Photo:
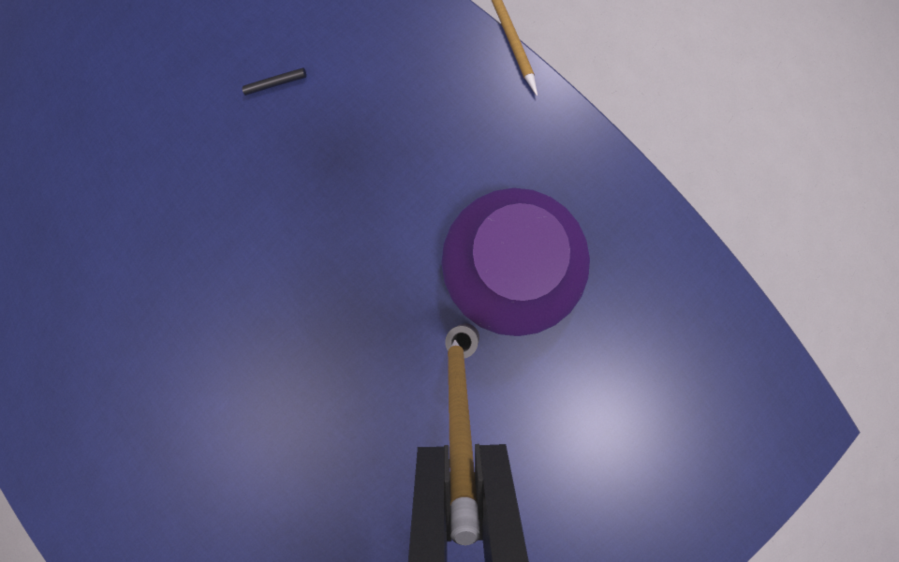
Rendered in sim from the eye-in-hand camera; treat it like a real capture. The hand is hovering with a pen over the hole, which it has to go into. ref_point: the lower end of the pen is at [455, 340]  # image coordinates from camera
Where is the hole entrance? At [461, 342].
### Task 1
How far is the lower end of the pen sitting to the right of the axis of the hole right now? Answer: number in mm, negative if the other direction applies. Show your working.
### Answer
Leading end at [455, 340], hole at [461, 342]
Gap along the axis ≈ 10.2 mm
Pushed straight in, it lands at [456, 339]
Its miss has a component of 5.0 px to the left
Scale that way ≈ 2.05 px/mm
Offset = 5.0 / 2.05 = 2.4 mm
Final answer: -2.4
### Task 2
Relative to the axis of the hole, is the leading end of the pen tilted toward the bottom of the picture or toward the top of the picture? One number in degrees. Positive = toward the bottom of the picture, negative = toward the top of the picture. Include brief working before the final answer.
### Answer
Leading end at [455, 340]
50 mm back along its center line: [457, 391]
If it were straight, that would be at [445, 349]
The difference has a component of 42.3 px toward the bottom of the picture
At about 2.67 px/mm, that's 42.3 / 2.67 = 15.8 mm
Its tail end leans asin(15.8 / 50) = 18° that way, so its leading end points toward the top of the picture
Final answer: -18
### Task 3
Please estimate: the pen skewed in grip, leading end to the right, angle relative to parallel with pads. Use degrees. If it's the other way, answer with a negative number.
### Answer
0
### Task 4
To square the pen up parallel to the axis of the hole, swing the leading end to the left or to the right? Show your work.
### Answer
Leading end at [455, 340]
50 mm back along its center line: [457, 391]
If it were straight, that would be at [445, 349]
The difference has a component of 11.6 px to the right
At about 2.7 px/mm, that's 11.6 / 2.7 = 4.3 mm
Its tail end leans asin(4.3 / 50) = 5° that way, so its leading end points to the left
Final answer: right
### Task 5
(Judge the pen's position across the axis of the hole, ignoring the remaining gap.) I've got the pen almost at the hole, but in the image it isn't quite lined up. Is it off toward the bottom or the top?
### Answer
top
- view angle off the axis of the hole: 5 degrees
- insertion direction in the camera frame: [0.08, 0.06, 1.00]
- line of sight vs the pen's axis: 22 degrees
